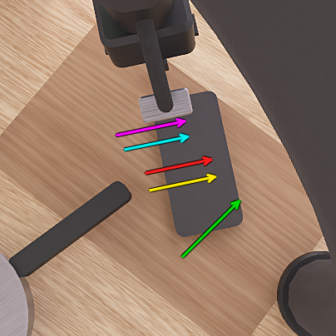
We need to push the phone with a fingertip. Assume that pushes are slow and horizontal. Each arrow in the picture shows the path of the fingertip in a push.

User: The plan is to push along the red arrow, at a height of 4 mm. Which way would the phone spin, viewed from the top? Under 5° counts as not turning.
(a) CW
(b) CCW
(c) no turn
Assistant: c
